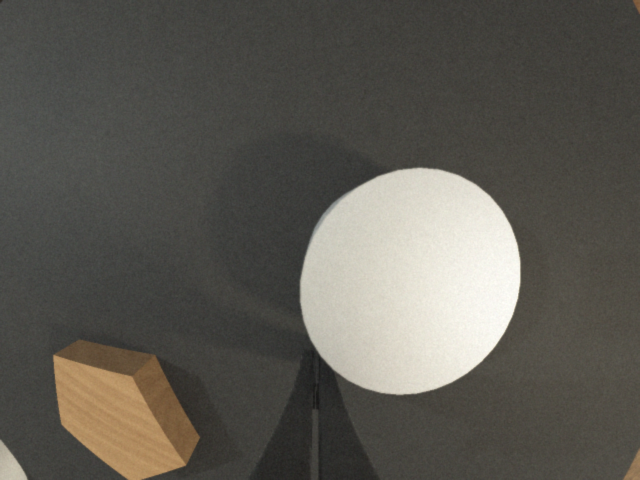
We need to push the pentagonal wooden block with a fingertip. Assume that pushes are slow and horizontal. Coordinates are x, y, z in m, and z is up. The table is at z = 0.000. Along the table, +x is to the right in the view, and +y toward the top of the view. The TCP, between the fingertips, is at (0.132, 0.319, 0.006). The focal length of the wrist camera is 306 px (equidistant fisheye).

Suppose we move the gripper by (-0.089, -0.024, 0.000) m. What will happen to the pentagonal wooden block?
It slides, and turns counterclockwise by about 15° (seen from above).

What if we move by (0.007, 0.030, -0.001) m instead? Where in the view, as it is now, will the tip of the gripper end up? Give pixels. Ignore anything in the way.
(335, 285)
